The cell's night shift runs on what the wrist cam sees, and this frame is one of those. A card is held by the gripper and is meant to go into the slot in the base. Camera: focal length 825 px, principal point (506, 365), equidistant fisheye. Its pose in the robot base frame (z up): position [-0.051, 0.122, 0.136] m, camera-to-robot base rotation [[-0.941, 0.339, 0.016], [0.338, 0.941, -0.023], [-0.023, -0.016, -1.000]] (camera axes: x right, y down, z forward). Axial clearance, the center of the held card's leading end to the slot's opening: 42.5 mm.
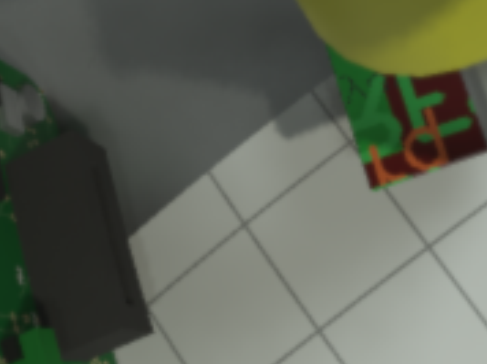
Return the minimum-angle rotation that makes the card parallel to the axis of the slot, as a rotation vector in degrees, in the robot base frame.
[0, -1, 2]

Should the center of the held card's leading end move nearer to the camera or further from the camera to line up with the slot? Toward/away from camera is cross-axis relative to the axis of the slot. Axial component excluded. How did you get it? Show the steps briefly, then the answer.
Leading end at (347, 113), slot at (111, 231)
Gap along the axis ≈ 42.5 mm
Pushed straight in, it lands at (92, 224)
Its miss has a component of 14.5 px nearer to the camera
Scale that way ≈ 2.53 px/mm
Offset = 14.5 / 2.53 = 5.7 mm
Final answer: further
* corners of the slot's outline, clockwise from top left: (89, 159), (98, 164), (135, 305), (126, 304)
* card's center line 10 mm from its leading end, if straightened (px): (413, 89)
